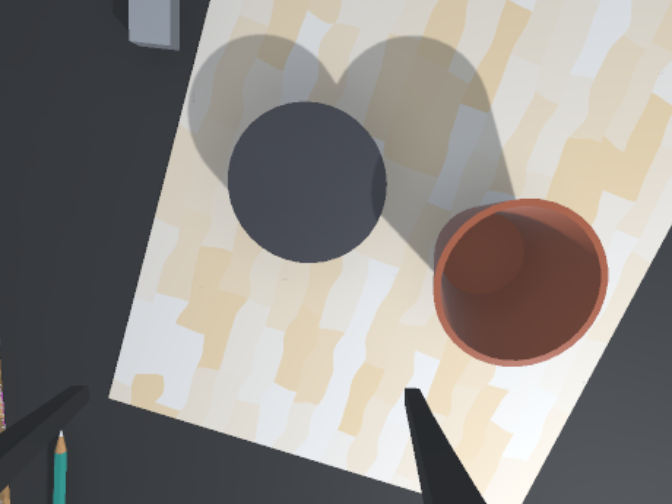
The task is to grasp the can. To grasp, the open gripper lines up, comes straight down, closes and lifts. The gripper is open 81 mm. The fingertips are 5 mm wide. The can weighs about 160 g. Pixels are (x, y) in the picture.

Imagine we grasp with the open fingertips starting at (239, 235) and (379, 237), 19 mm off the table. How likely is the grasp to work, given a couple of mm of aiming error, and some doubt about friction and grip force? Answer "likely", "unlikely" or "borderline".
borderline
